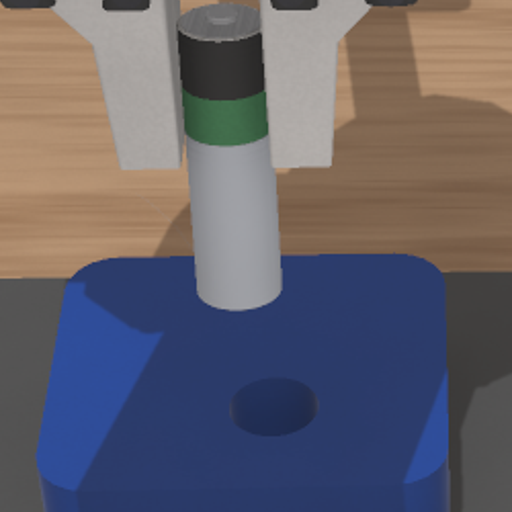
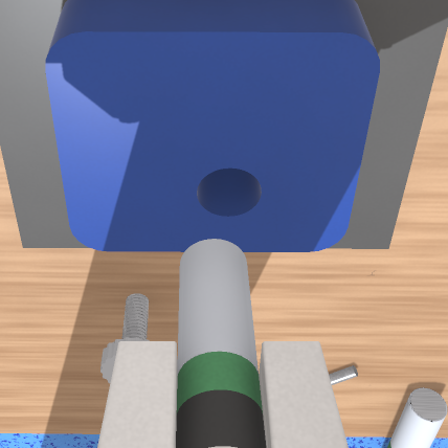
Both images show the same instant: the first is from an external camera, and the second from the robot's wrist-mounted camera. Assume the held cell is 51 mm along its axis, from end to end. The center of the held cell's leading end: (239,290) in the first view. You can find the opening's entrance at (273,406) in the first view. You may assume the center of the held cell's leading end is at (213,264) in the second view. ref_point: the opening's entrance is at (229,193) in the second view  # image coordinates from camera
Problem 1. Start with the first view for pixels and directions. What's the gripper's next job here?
Tilt the held cell's back end 7.6° closer to the camera, pivoting on its tip. Move the held cell 4.2 mm right and 2.3 mm closer to the camera. Then push it straight in.
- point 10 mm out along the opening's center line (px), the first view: (270,363)
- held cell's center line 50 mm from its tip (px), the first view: (221,20)
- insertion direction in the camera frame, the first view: [-0.04, 0.77, 0.64]
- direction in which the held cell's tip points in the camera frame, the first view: [-0.03, 0.84, 0.53]
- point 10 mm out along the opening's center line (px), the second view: (230,221)
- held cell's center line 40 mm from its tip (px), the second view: (219,422)
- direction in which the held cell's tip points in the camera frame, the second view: [0.00, -0.53, 0.85]
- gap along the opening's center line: 24.9 mm
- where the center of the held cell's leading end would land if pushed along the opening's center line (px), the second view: (211,187)
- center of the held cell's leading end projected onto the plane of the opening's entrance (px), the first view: (249,400)
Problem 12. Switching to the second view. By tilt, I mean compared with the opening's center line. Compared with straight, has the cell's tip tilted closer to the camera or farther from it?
Farther from the camera.
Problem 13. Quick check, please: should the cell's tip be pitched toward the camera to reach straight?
Yes
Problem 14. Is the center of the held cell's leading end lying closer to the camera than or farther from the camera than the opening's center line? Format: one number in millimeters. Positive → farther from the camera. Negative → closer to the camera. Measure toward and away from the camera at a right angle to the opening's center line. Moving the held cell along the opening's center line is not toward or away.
-2.1
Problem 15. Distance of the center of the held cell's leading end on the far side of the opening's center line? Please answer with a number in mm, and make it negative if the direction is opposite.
-2.1
